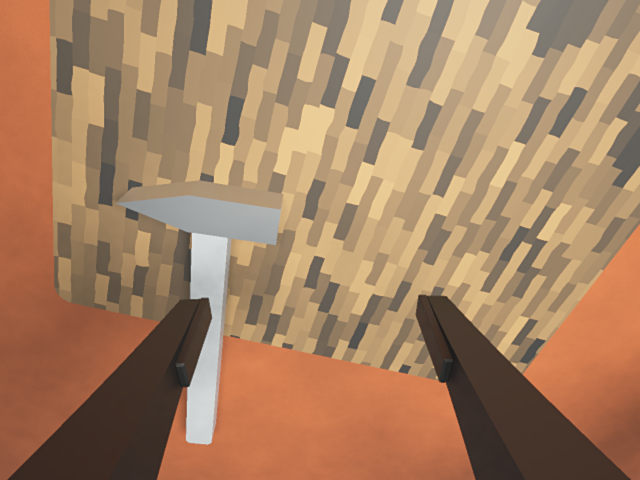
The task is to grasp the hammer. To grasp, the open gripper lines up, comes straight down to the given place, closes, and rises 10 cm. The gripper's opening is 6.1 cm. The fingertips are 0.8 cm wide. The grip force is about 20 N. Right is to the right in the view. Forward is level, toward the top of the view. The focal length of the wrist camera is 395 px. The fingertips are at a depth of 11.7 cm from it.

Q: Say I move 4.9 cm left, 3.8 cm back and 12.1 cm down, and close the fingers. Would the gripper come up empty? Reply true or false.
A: false

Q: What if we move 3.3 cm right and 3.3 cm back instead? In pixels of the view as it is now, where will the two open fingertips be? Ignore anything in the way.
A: (322, 383) and (501, 380)

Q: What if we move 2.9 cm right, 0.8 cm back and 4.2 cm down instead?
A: (308, 254) and (460, 252)

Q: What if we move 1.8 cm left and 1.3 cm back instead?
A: (157, 342) and (353, 339)

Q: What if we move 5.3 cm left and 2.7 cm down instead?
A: (77, 260) and (250, 258)
